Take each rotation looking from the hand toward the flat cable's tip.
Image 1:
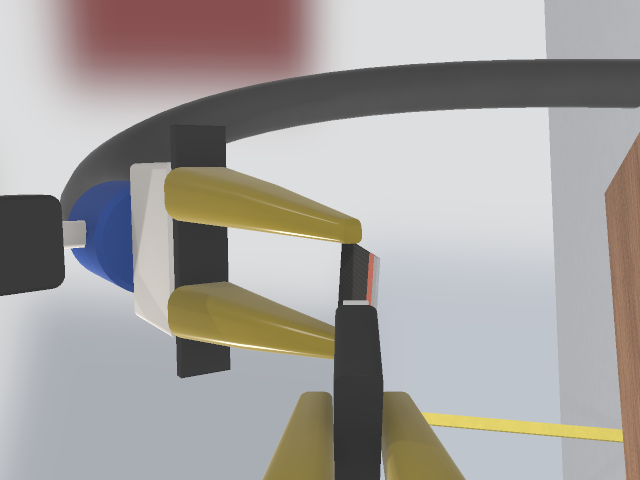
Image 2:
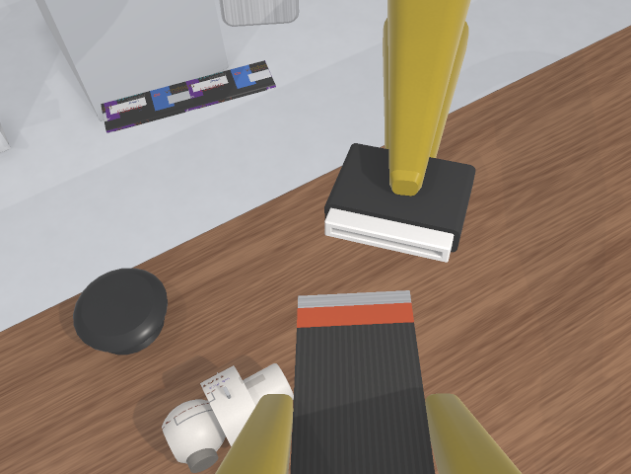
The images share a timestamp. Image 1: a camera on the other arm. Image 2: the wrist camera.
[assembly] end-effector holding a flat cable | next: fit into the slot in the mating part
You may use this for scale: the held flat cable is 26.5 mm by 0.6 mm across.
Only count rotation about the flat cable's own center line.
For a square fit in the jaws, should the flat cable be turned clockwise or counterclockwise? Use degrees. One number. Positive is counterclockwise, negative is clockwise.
-4
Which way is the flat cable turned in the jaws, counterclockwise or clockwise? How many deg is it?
counterclockwise, 4°
